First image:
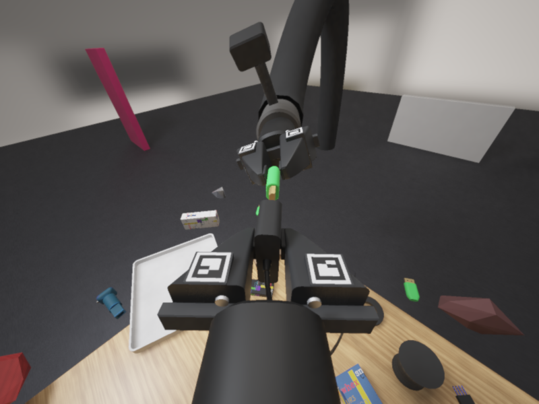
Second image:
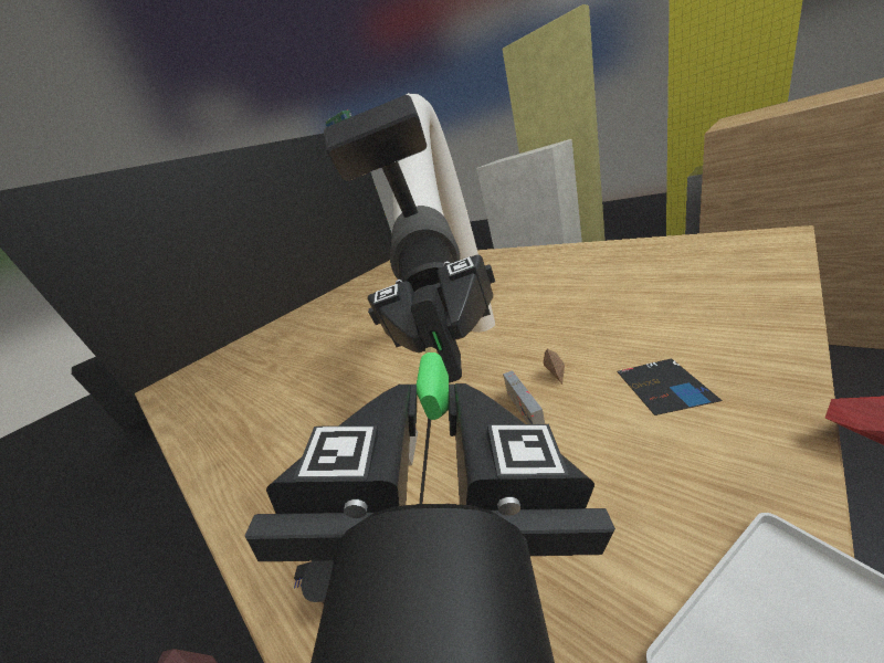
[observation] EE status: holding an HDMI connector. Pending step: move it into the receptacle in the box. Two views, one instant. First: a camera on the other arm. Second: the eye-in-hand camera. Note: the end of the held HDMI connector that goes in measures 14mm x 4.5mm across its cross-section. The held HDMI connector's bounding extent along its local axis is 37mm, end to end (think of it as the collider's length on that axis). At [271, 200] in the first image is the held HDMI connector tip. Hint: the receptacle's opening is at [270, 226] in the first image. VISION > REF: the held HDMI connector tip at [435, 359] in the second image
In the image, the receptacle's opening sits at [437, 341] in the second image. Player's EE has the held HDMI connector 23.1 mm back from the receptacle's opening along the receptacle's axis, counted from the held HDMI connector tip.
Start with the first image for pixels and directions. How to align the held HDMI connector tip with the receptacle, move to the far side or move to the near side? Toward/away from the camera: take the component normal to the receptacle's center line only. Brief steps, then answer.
The first image: tip at [271, 200], receptacle at [270, 226]
The second image: tip at [435, 359], receptacle at [437, 341]
Let g be the gap along the axis, d the offset away from the first image's camera, and s the offset to the right in the first image
s ≈ -0.6 mm
In the first image it looks 18.8 mm out along the axis: 0.77 g - 0.64 d = 18.8
In the second image it looks 8.3 mm out along the axis: 0.43 g + 0.8 d + 0.41 s = 8.3
Solving: g = 23.0 mm, d = -1.7 mm
Answer: Far side
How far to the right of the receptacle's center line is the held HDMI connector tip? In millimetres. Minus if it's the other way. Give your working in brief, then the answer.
Tip at [271, 200], receptacle at [270, 226]
Gap along the axis ≈ 23.1 mm
Pushed straight in, it lands at [269, 224]
Its miss has a component of 1.0 px left
Scale that way ≈ 1.53 px/mm
Offset = 1.0 / 1.53 = 0.7 mm
Answer: -0.7
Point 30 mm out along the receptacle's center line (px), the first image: [273, 196]
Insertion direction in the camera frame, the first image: [-0.07, 0.68, -0.73]
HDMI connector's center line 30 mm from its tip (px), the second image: [432, 396]
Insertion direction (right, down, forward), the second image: [0.02, -0.40, 0.92]
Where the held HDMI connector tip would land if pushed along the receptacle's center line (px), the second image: [437, 338]
